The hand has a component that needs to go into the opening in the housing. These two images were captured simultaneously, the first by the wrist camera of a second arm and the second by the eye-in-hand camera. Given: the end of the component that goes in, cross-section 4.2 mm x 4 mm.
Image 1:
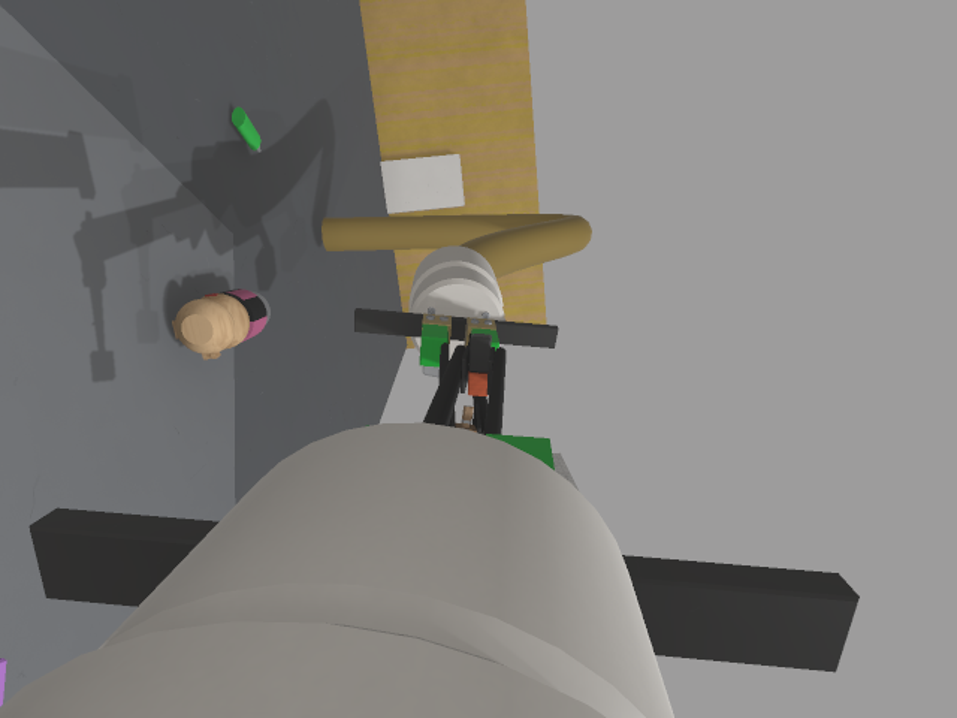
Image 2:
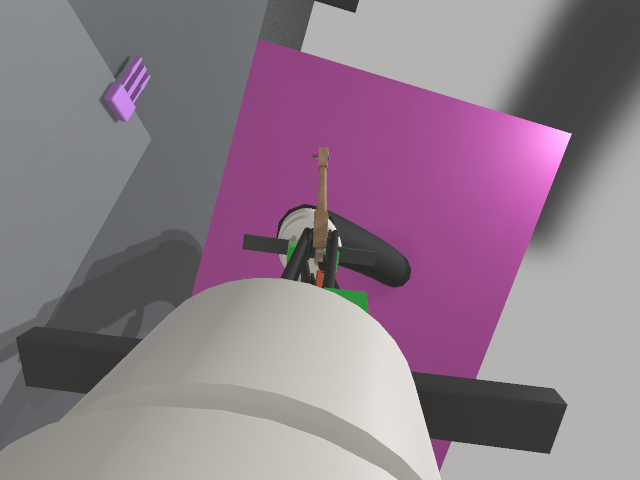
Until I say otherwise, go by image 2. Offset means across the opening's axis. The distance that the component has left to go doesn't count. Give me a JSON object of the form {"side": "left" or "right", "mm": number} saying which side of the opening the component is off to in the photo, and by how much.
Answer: {"side": "left", "mm": 4}

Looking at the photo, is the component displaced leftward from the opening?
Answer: Yes

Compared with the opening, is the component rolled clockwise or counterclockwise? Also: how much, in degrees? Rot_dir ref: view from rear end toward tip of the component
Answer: Can't tell exactly from this view: probably between 39° clockwise and 26° counterclockwise. A closer look or another angle would help.

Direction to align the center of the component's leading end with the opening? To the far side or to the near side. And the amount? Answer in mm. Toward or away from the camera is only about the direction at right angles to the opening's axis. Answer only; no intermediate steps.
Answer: Near side, 1 mm

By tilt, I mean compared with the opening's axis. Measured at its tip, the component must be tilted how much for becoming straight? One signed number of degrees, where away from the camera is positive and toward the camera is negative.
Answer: +11°

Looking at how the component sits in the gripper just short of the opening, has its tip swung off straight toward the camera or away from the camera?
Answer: Its tip has swung 11° toward the camera.
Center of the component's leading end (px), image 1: [468, 406]
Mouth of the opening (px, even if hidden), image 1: [478, 393]
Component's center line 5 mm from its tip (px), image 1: [467, 418]
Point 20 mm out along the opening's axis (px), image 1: [476, 439]
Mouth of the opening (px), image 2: [324, 272]
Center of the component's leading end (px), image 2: [319, 261]
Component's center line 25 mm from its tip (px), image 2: [321, 219]
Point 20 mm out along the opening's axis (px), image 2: [329, 238]
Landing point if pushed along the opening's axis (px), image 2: [318, 270]
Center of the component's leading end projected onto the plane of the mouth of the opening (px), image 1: [469, 393]

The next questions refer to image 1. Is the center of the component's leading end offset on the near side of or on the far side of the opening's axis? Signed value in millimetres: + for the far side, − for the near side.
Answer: -1
